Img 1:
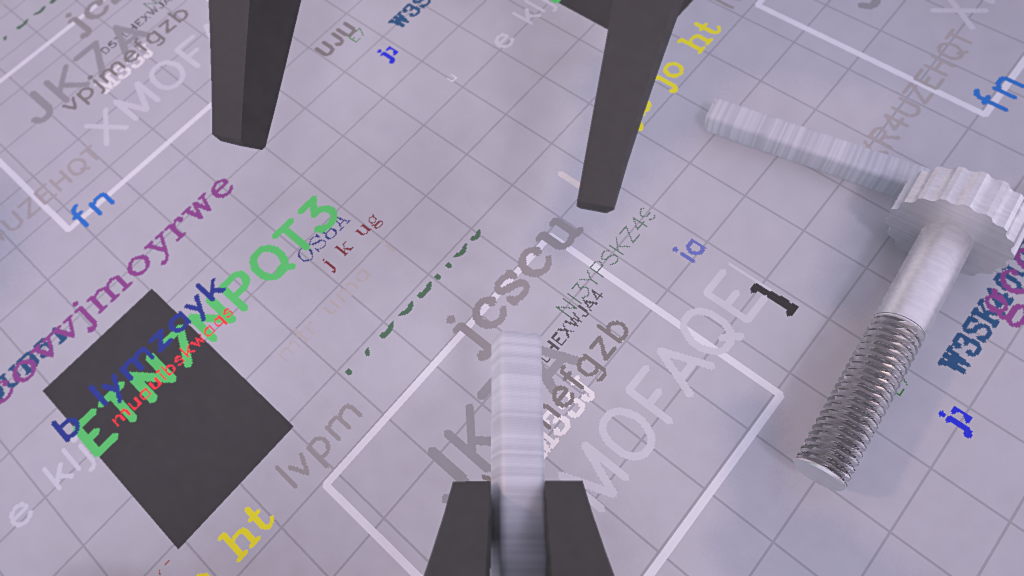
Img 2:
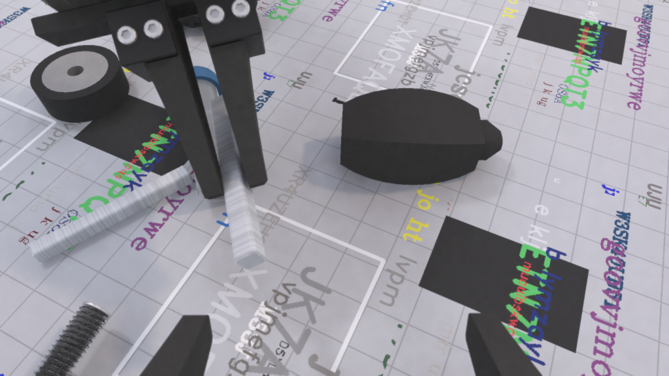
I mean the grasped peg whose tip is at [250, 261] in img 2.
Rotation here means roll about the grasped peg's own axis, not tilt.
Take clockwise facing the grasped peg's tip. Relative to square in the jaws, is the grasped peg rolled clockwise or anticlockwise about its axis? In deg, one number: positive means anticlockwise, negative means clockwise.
17

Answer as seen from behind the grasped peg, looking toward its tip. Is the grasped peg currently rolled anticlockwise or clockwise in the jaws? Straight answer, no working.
Clockwise
